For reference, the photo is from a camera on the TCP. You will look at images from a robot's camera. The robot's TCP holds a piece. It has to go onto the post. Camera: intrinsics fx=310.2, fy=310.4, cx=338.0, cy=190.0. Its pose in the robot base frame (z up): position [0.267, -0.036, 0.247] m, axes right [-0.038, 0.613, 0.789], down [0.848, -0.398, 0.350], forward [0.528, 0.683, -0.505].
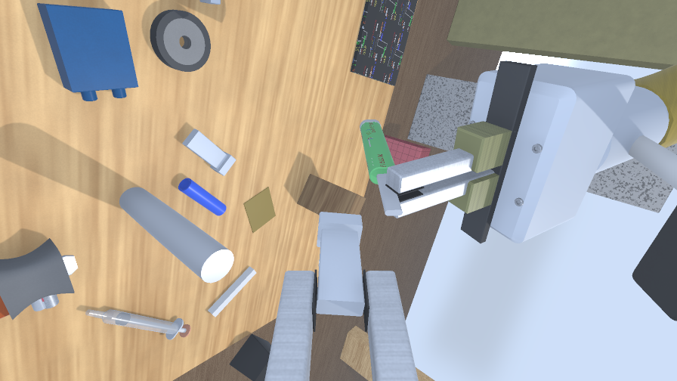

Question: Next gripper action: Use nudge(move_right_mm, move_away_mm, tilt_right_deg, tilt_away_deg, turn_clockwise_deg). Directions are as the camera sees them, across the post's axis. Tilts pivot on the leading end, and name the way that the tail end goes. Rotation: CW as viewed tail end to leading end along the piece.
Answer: nudge(26.2, 0.3, 0, 0, -7)
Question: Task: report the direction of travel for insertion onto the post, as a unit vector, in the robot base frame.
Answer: [0.01, 0.79, -0.62]
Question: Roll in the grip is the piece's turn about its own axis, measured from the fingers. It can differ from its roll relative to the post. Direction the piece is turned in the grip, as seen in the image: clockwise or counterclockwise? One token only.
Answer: clockwise
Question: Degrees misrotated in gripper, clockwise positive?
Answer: +5°
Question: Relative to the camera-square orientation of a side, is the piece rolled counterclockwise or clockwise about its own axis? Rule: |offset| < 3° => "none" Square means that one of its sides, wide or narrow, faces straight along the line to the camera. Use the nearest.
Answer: clockwise
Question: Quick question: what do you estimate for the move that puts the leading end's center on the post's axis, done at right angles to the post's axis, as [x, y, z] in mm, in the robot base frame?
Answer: [-4.9, 15.9, 20.2]
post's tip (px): (393, 212)
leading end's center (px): (339, 225)
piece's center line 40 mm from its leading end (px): (340, 294)
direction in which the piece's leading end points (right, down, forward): [-0.01, -0.52, 0.86]
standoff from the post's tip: 4.3 mm
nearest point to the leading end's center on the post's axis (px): (395, 218)
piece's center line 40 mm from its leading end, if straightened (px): (340, 294)
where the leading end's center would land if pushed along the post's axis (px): (339, 219)
